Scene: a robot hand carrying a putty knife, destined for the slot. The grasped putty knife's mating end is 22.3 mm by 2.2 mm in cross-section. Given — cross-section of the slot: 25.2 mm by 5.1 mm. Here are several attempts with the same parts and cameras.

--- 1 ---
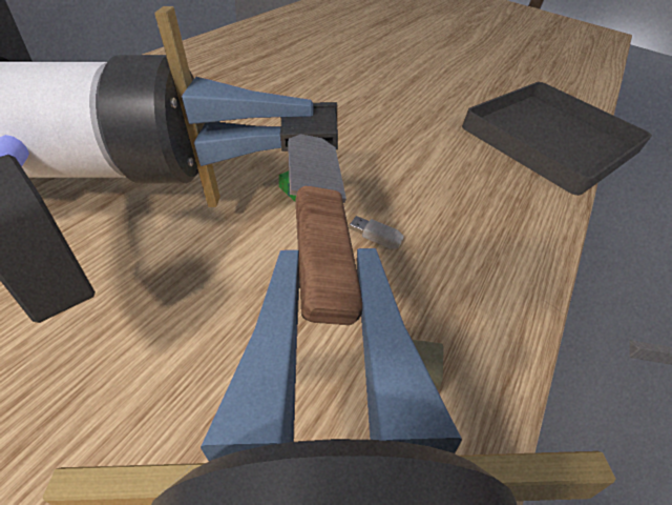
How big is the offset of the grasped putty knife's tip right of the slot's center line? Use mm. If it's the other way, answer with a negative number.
0.8
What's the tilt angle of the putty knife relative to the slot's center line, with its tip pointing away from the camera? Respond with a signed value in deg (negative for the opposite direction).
0
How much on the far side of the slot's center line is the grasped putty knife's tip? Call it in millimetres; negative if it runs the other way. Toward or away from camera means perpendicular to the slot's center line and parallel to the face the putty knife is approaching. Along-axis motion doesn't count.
-10.2
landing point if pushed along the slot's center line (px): (310,124)

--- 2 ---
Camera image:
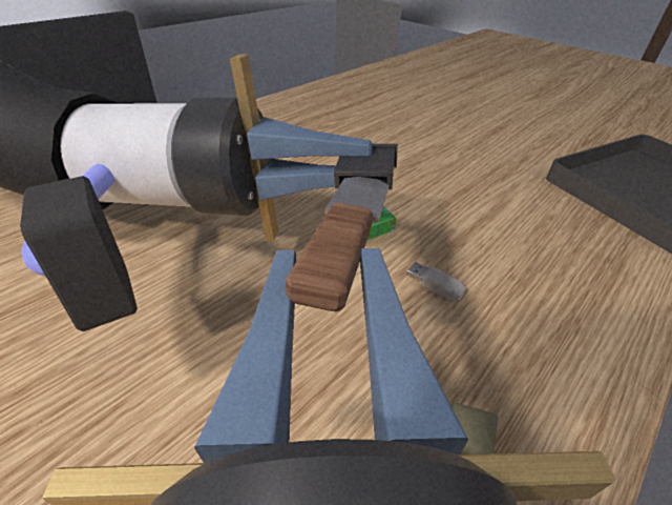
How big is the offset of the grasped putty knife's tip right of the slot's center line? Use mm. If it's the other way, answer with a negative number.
2.6
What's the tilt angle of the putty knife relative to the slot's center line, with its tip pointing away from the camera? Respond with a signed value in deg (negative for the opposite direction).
8
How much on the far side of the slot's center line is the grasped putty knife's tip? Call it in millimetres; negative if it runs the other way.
-1.9
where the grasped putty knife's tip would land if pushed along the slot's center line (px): (368,178)

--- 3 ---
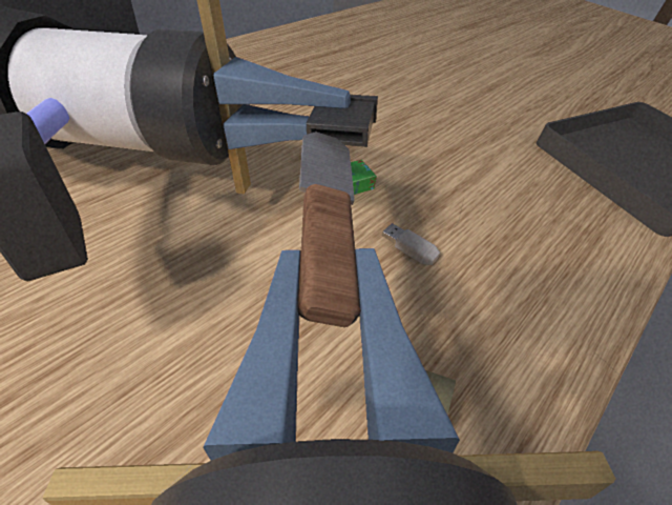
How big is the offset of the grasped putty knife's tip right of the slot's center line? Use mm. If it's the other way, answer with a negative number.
-4.8
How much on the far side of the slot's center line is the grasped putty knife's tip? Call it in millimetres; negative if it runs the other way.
1.8
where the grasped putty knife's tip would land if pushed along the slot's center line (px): (326,135)

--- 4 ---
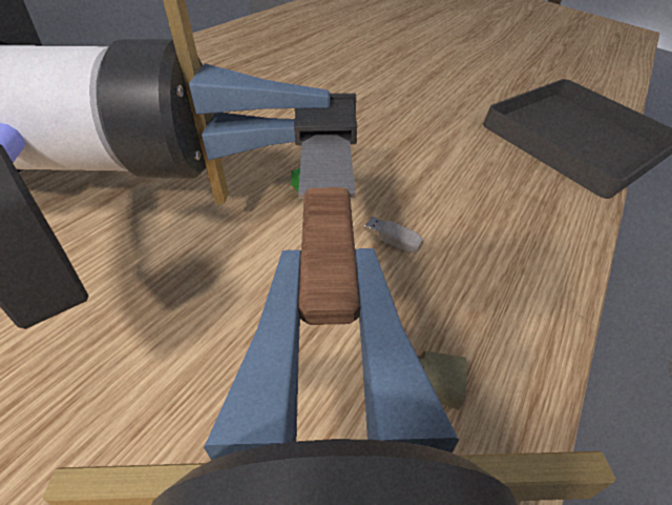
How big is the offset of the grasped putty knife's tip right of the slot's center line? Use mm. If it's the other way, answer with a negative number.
0.0
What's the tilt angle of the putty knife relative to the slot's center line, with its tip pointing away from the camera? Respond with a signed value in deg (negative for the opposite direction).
0
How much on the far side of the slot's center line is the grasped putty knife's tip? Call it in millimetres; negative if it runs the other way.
0.0
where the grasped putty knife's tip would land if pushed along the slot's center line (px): (325,135)

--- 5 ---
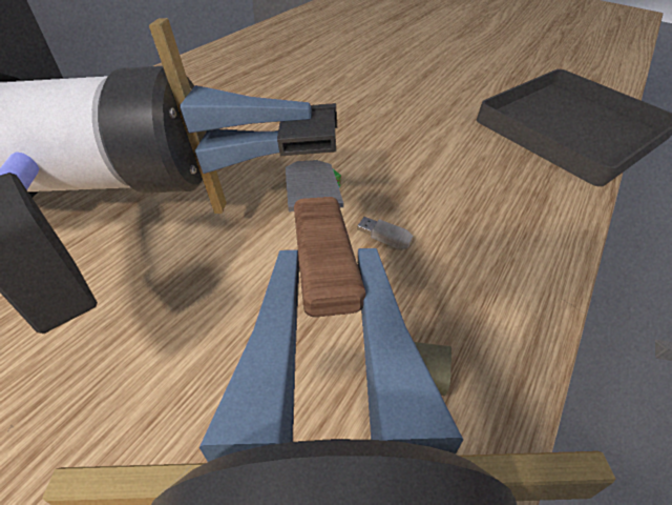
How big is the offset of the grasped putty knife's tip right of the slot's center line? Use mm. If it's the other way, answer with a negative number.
0.4
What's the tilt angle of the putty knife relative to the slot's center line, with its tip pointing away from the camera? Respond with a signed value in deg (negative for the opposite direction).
10
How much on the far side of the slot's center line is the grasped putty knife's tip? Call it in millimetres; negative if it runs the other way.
2.0
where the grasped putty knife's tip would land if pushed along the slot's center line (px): (307,149)

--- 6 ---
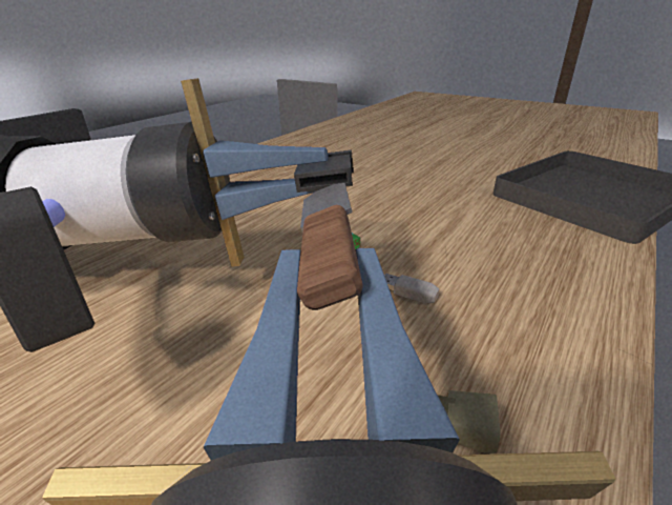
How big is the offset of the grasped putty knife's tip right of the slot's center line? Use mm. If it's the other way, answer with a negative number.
1.2
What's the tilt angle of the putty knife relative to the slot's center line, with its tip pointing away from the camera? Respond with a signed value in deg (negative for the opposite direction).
3
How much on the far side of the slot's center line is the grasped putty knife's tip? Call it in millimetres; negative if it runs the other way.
3.6
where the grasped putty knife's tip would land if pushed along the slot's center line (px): (324,187)

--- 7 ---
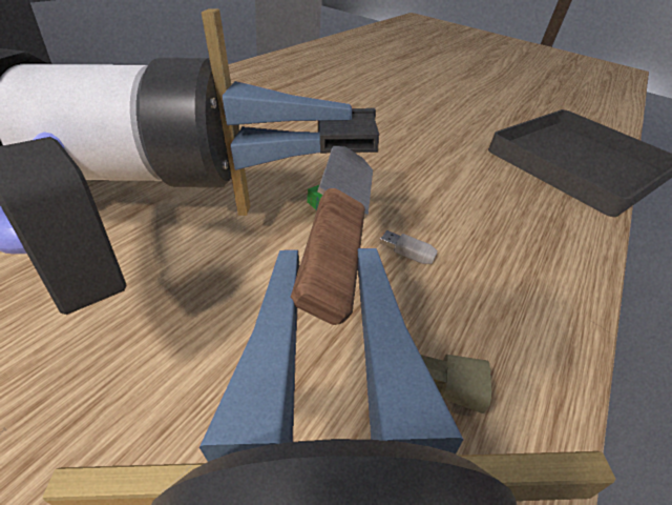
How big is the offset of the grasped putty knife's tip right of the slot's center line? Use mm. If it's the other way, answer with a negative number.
1.5
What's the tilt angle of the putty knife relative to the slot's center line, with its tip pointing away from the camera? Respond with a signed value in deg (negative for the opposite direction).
2
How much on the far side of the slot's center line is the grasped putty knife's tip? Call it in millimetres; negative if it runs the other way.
1.5
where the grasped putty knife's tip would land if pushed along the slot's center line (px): (352,146)

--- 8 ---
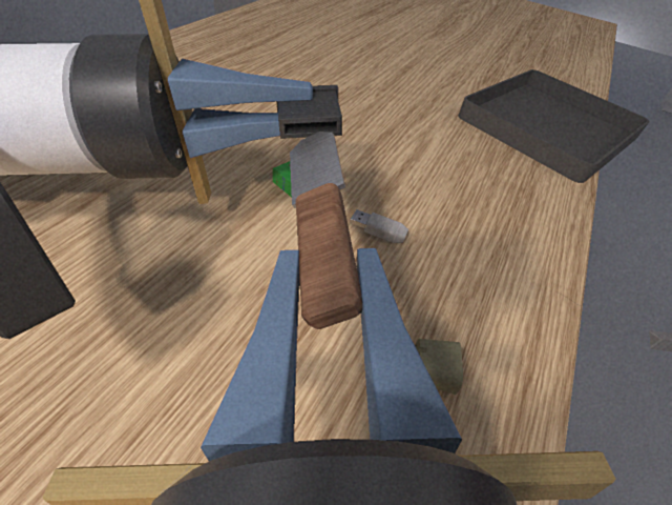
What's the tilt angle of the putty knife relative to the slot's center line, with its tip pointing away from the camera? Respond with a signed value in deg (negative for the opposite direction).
0
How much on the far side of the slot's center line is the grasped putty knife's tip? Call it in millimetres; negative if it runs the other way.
3.7
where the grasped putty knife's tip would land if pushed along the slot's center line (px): (310,135)
